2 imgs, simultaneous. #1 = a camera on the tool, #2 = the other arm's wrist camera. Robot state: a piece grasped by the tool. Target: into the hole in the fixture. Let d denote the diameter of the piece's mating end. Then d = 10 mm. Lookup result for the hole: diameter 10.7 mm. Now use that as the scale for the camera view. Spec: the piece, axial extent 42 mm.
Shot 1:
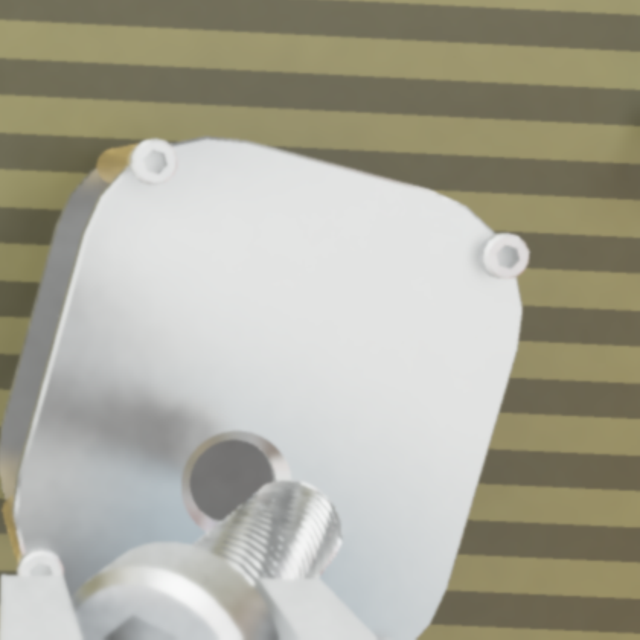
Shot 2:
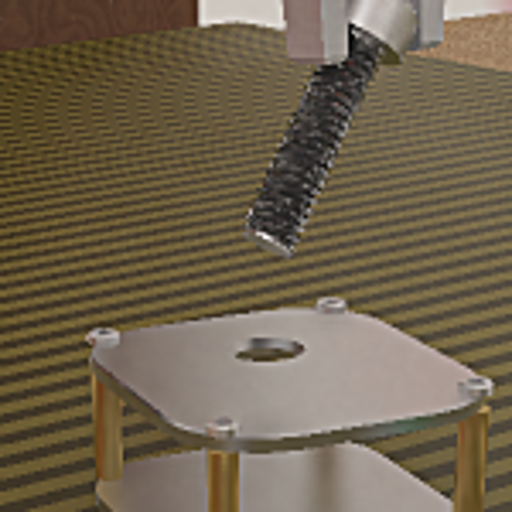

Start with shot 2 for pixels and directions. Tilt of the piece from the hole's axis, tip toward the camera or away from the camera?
Toward
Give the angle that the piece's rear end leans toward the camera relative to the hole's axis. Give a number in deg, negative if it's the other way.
-23.4
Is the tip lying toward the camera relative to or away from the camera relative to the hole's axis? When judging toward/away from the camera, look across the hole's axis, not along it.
Toward
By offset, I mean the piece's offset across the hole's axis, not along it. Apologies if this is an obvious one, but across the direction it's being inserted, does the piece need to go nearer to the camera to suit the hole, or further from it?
further
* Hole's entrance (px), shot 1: (236, 485)
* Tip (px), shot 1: (294, 524)
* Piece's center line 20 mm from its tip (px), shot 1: (237, 583)
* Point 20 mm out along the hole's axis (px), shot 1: (295, 539)
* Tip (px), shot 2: (265, 244)
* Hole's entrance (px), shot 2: (265, 349)
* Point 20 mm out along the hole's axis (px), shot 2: (266, 227)
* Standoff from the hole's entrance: 18 mm
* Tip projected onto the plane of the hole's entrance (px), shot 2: (264, 351)
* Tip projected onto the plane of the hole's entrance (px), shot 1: (243, 478)
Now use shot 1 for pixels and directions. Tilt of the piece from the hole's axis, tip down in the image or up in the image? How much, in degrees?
0.2° up
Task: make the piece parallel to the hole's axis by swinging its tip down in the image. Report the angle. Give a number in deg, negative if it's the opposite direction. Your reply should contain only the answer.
0.2
